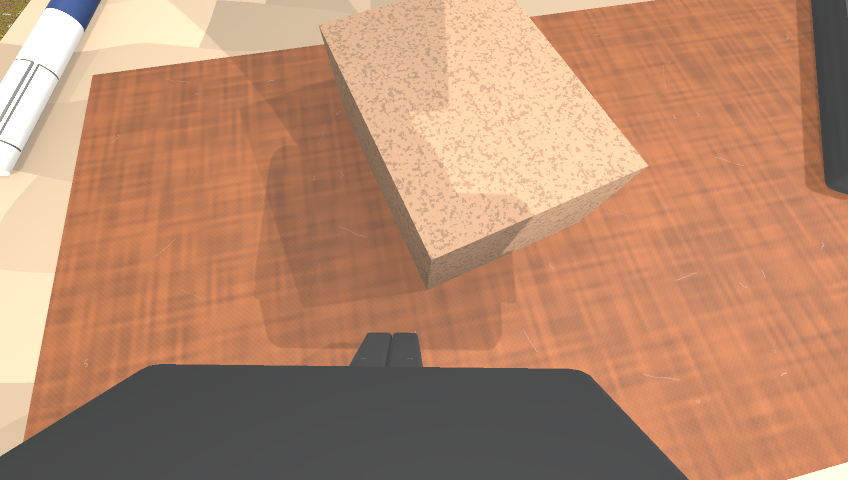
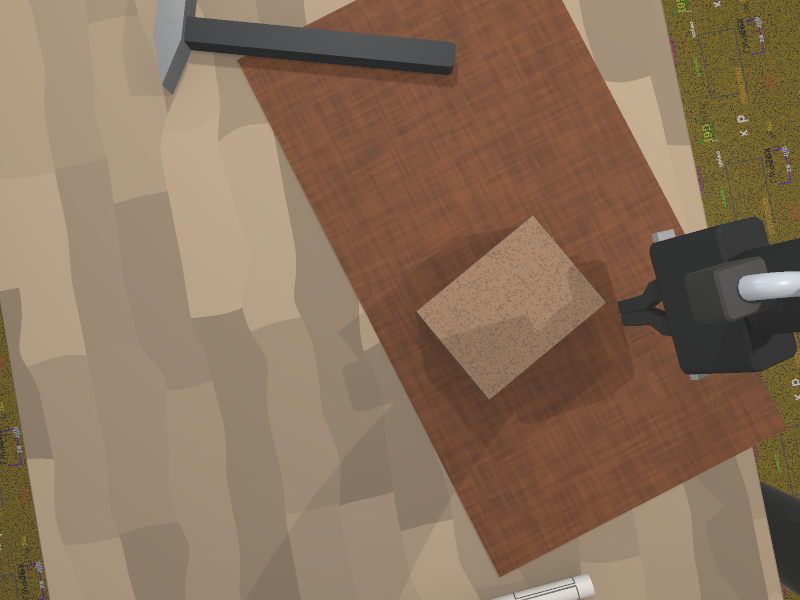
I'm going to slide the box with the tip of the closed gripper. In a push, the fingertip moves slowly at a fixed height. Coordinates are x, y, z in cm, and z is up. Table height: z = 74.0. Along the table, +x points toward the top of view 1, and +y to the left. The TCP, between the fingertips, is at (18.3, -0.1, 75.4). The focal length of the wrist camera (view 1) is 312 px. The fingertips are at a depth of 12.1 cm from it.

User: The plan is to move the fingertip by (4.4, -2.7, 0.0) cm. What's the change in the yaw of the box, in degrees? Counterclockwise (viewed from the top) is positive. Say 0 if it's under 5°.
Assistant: 8

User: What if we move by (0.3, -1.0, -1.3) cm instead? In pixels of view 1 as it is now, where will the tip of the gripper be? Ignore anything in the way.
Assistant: (416, 341)

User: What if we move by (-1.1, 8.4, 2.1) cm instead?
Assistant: (113, 386)
